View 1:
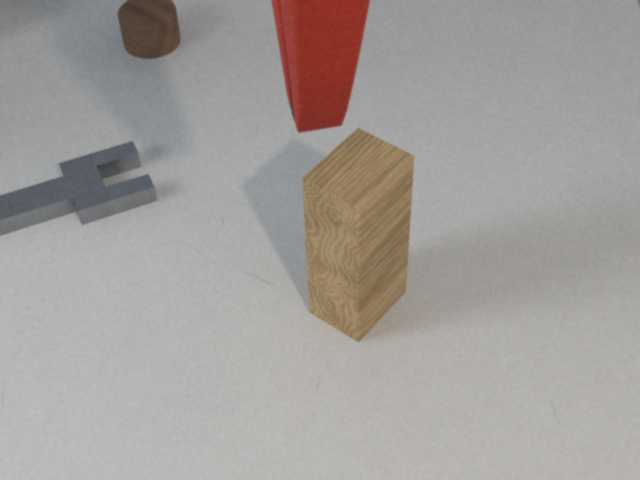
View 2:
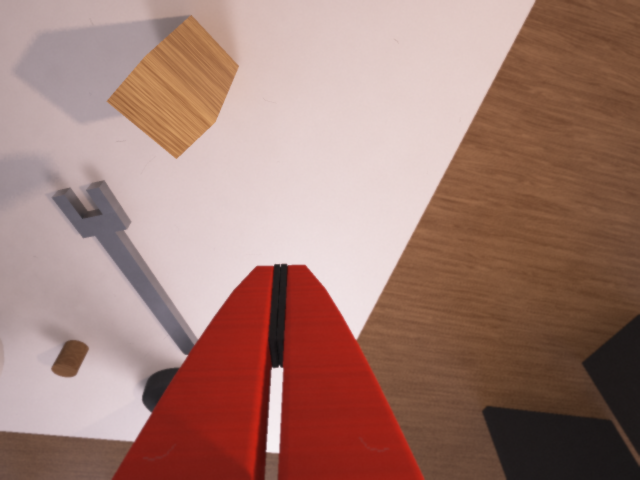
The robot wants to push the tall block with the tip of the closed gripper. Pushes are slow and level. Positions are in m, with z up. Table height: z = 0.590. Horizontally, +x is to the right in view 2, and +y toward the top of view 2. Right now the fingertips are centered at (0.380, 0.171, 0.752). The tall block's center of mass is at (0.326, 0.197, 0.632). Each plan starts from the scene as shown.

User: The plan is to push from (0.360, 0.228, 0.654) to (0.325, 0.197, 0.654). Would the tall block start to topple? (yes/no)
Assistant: yes

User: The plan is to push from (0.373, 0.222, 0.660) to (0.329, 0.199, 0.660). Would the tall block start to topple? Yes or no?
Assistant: Yes

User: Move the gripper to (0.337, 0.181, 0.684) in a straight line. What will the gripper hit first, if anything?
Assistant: Nothing
